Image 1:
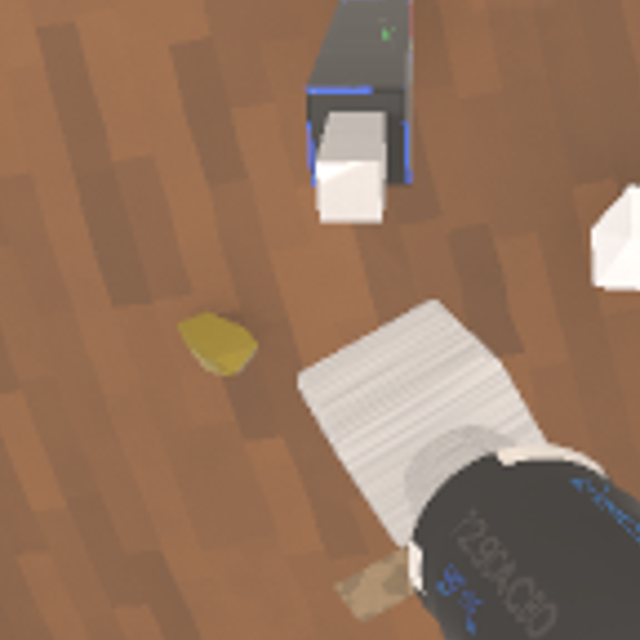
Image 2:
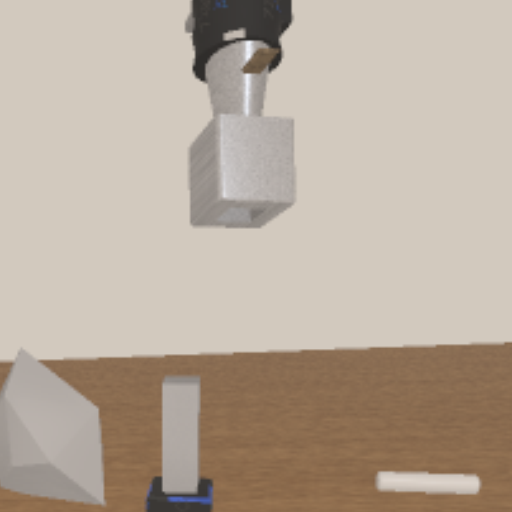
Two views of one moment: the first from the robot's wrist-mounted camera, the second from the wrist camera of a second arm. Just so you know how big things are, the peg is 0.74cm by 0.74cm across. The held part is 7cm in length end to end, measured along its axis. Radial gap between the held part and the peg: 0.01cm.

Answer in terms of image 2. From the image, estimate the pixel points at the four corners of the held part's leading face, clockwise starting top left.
[188, 226], [218, 199], [297, 202], [260, 228]

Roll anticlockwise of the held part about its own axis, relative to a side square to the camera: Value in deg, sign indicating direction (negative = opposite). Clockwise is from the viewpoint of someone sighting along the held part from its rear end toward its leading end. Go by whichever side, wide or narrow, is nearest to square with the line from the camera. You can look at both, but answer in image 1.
-6

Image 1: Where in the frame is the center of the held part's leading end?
[402, 400]

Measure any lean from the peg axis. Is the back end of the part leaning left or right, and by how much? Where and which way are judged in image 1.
Right, 16°

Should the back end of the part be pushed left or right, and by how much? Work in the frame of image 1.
Left, 16°

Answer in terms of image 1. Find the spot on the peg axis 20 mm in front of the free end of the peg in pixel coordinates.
[339, 252]

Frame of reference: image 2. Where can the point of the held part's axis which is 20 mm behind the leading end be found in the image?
[238, 113]

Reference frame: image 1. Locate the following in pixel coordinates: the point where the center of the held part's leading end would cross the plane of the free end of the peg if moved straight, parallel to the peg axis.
[403, 278]

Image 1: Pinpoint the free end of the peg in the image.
[349, 192]

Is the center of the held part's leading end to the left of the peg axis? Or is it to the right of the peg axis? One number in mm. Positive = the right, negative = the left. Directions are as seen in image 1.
7

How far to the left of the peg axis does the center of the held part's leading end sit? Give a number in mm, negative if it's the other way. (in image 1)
-7

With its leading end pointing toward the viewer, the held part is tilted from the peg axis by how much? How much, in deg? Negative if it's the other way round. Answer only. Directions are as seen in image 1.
-5

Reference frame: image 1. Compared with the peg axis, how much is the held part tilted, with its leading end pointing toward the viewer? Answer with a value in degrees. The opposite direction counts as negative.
-5

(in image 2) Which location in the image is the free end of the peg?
[181, 380]

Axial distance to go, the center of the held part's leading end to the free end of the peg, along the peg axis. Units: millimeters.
32 mm

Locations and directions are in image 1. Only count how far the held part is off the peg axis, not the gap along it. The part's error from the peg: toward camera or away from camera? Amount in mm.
Away from camera, 10 mm.

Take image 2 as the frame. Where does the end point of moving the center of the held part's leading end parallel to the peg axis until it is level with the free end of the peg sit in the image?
[235, 375]

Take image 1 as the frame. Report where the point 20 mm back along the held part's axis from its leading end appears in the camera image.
[474, 491]

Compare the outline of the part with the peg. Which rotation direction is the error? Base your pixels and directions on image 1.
Counterclockwise

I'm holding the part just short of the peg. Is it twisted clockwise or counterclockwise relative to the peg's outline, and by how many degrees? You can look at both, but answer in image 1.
Counterclockwise, 23 degrees.

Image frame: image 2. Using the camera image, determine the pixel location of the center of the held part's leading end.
[240, 215]

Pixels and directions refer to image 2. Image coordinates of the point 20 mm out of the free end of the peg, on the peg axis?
[182, 281]
